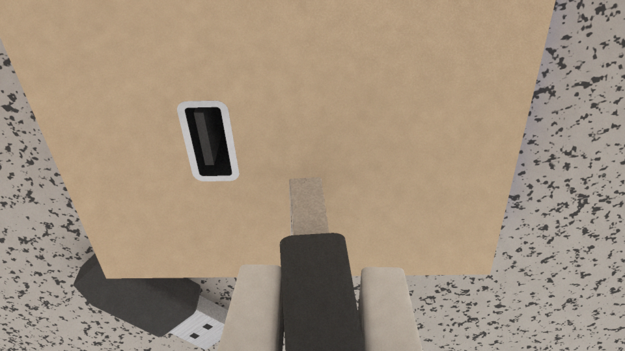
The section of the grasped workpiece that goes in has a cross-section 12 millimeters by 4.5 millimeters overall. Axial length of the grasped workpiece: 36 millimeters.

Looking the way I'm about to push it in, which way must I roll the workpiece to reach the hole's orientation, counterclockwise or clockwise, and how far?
Counterclockwise, 3°.
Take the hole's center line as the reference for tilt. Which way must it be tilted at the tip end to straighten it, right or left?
right
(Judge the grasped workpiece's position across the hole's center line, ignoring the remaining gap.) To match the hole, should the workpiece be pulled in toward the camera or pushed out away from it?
Pulled in
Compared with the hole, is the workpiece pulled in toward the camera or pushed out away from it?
Pushed out
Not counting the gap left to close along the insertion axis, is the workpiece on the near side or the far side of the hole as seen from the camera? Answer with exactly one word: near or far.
far
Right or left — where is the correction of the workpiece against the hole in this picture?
Left
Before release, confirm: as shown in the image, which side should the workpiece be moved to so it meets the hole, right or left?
Left
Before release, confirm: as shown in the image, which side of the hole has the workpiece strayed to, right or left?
Right
